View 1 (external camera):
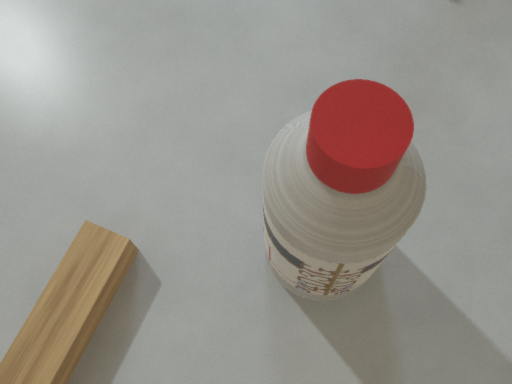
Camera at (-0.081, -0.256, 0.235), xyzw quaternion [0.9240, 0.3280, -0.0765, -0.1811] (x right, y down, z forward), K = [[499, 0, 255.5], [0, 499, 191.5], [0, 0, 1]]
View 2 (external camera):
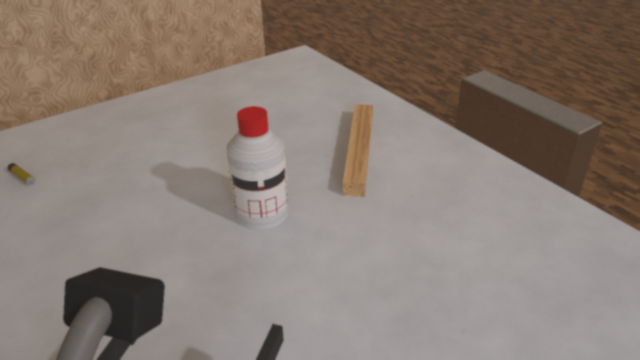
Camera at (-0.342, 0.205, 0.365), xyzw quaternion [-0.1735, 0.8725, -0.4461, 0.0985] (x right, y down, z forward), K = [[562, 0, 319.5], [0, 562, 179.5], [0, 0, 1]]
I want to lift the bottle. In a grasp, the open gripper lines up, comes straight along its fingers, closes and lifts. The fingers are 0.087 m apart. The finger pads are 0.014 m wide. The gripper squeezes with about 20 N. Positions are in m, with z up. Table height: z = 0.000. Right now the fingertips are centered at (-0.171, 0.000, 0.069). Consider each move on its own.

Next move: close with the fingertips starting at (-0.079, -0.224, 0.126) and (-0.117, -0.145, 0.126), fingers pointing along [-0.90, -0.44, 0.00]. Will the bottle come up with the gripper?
No

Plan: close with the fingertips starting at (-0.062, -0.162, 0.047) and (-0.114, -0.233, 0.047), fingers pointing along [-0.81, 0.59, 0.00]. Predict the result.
It slips out as the fingers close.

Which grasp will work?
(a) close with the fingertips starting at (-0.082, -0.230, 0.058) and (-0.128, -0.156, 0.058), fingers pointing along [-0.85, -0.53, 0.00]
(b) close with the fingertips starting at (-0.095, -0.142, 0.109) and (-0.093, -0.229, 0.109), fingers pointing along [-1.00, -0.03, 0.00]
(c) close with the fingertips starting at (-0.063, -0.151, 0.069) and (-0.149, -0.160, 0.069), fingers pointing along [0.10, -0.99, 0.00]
(a)

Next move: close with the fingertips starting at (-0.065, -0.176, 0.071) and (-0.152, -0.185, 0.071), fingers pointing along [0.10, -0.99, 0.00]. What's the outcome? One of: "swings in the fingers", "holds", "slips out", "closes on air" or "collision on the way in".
holds

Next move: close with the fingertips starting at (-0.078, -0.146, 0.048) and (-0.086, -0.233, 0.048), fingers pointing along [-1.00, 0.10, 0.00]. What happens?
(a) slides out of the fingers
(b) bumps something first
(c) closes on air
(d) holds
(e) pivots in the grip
a

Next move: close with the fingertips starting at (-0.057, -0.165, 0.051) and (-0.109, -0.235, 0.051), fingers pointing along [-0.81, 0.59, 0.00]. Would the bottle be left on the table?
Yes.
